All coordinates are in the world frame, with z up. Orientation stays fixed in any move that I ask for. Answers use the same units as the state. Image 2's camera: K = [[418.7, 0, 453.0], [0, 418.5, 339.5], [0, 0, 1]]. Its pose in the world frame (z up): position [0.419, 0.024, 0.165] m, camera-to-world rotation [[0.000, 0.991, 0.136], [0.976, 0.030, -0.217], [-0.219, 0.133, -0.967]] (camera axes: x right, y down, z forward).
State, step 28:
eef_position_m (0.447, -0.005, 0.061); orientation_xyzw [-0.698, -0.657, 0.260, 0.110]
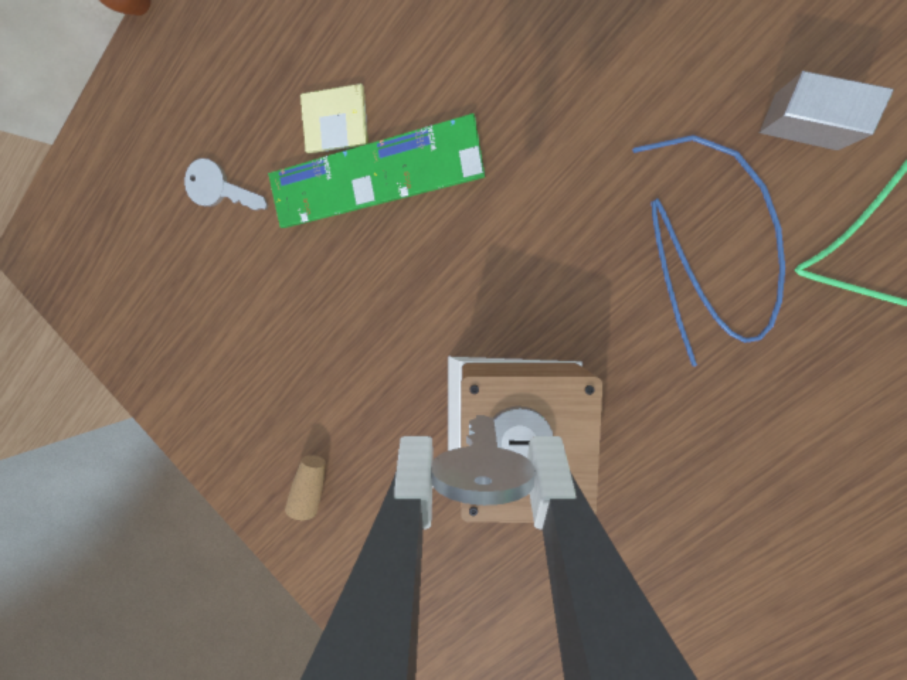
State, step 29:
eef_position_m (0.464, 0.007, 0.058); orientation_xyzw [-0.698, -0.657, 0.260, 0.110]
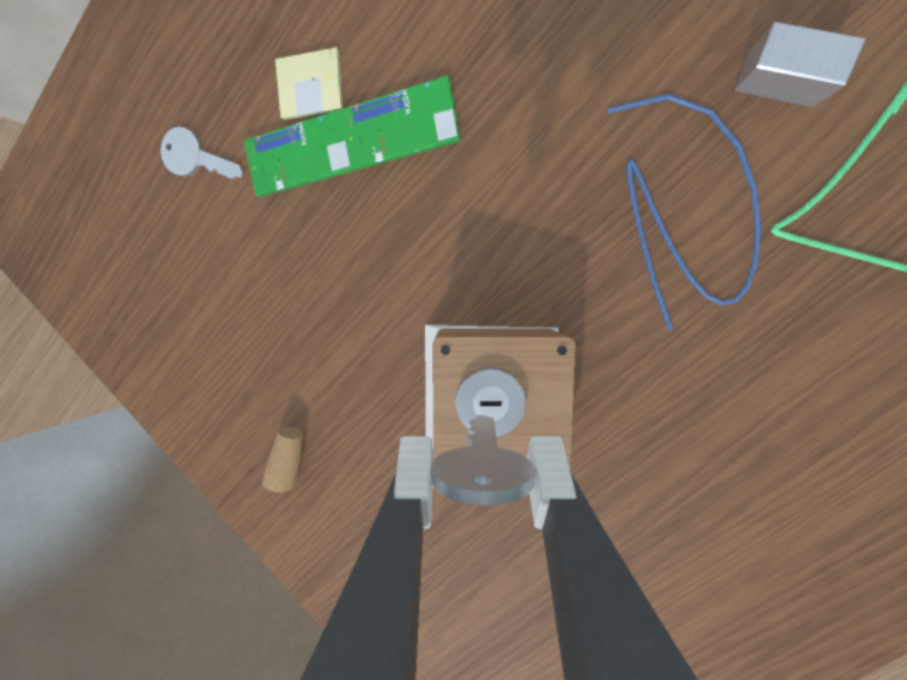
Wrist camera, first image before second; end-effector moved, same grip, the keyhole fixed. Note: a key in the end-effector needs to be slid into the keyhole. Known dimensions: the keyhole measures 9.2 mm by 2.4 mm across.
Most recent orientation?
[-0.698, -0.657, 0.260, 0.110]
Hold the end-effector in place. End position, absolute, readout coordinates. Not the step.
(0.464, 0.007, 0.058)
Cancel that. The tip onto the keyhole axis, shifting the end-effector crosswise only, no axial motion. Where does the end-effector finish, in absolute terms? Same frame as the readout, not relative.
(0.468, 0.013, 0.057)
